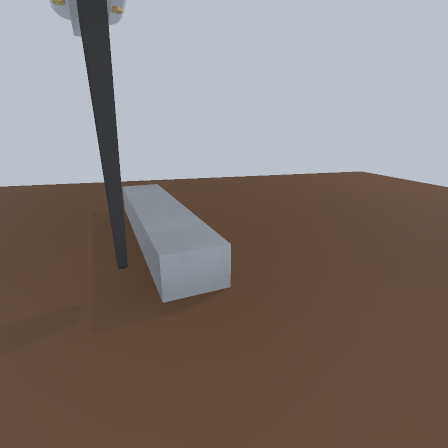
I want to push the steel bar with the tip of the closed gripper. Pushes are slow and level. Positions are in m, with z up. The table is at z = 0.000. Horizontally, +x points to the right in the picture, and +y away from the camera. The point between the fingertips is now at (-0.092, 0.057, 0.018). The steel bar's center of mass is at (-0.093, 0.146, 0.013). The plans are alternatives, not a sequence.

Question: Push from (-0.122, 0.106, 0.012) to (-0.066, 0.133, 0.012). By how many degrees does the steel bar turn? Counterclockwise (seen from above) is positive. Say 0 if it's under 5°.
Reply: 22

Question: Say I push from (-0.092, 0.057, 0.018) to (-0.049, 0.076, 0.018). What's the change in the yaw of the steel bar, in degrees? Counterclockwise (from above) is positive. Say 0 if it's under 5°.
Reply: 15

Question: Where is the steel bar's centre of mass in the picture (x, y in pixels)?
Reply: (159, 220)

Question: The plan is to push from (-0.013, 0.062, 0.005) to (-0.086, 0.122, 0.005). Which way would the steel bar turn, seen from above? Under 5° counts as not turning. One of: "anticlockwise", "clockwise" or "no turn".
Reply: clockwise

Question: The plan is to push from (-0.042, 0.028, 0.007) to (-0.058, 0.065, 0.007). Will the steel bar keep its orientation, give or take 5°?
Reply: Yes

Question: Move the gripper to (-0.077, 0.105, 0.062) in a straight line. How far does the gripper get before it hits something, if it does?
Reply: All the way

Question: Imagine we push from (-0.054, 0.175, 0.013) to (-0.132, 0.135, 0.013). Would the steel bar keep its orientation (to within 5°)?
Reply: No

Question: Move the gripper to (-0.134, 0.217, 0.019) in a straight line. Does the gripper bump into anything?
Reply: Yes.

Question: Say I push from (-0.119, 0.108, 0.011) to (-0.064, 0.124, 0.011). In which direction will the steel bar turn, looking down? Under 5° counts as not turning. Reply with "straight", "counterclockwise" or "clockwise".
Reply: counterclockwise

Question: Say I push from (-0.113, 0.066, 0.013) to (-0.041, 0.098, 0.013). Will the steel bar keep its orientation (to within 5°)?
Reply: No.

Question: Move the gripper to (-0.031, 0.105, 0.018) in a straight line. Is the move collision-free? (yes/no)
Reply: no

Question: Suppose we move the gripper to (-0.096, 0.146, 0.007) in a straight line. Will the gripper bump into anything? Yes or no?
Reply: Yes
